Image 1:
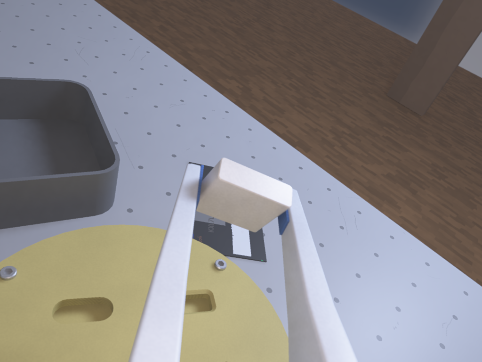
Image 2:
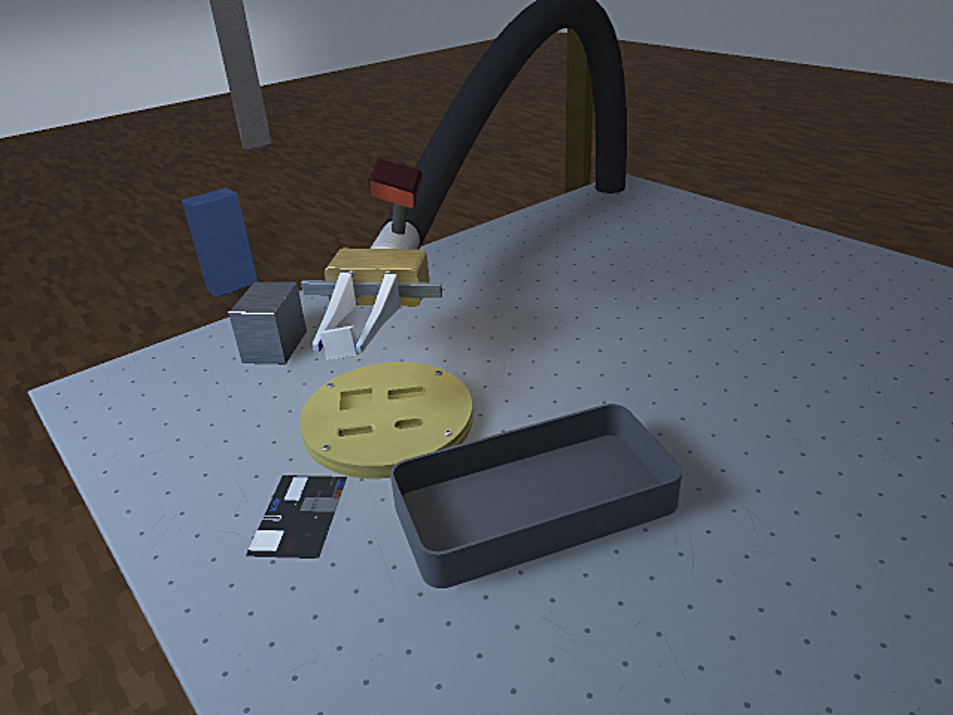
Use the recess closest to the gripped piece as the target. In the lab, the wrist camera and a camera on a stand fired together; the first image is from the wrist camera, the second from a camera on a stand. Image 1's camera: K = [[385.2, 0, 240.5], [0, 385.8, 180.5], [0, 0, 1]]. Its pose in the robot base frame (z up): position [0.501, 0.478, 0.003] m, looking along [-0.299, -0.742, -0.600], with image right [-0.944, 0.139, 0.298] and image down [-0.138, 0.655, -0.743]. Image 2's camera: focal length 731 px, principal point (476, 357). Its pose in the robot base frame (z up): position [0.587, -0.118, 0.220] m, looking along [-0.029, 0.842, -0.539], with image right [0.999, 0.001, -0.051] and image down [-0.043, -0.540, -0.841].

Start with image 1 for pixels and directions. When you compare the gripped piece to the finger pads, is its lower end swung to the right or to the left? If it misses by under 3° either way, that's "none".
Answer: Left
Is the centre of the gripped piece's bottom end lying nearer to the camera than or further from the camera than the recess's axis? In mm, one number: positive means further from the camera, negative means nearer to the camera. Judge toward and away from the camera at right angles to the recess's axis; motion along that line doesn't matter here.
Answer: -5
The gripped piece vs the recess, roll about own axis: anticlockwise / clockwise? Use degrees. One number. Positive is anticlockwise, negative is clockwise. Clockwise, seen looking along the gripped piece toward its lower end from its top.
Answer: -16.0
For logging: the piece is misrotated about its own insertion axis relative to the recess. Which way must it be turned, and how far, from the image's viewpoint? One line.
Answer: counterclockwise 16.0 degrees
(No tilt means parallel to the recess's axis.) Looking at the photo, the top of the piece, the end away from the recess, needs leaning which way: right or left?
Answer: left
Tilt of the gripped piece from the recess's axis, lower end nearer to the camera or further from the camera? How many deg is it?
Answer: Further, 14.6°
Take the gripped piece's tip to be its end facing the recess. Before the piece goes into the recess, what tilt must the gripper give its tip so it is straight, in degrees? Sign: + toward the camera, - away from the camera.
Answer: +14.6°
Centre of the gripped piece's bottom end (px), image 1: (225, 211)
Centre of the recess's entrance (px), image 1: (184, 302)
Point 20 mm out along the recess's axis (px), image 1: (193, 278)
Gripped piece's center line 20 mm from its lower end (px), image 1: (252, 186)
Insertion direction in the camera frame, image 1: [-0.30, 0.74, 0.60]
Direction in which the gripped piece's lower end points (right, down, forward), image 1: [-0.47, 0.46, 0.75]
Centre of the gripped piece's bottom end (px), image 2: (344, 356)
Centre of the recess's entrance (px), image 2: (355, 429)
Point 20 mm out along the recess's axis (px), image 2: (352, 411)
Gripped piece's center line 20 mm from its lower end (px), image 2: (337, 333)
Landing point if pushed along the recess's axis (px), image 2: (356, 425)
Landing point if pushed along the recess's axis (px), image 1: (185, 313)
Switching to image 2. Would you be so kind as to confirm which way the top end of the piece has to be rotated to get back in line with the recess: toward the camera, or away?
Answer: Toward
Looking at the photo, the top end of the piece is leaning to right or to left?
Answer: left
